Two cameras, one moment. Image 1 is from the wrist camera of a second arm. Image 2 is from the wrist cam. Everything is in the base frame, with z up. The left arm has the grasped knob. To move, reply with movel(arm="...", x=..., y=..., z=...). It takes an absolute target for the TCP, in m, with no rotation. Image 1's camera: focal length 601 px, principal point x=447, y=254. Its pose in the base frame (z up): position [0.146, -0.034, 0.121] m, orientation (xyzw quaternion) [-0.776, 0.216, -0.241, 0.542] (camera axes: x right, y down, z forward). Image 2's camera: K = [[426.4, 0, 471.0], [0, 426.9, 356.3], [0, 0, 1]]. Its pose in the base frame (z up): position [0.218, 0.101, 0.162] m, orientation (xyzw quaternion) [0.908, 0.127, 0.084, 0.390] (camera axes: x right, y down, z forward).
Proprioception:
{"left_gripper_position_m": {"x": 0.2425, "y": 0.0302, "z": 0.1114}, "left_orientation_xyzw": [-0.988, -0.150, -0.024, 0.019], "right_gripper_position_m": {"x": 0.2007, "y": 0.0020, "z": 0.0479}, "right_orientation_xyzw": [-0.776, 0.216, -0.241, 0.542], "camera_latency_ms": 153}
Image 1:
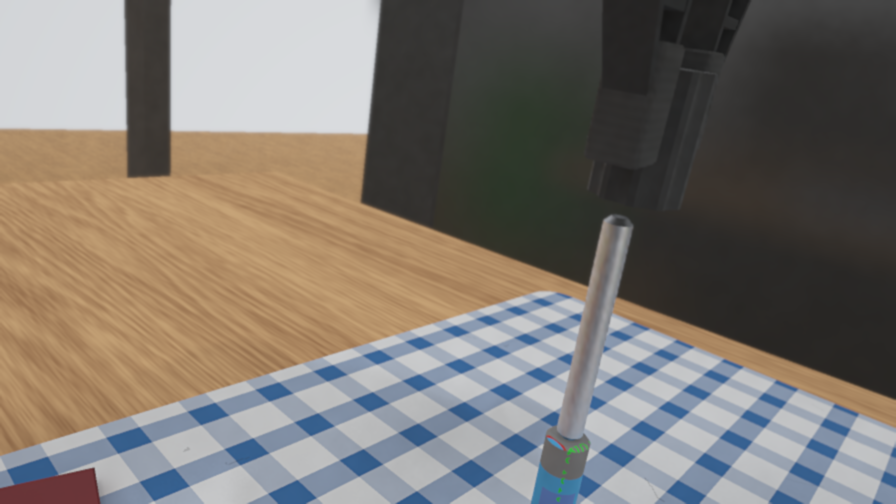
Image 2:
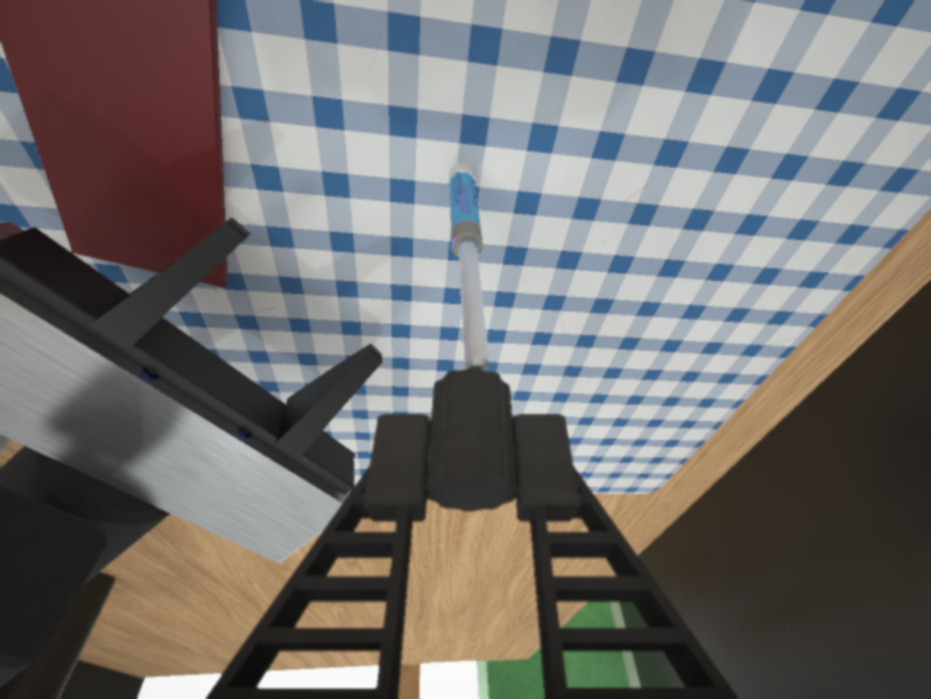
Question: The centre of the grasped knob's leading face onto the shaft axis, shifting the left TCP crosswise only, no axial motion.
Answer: movel(arm="left", x=0.2434, y=0.0328, z=0.1114)
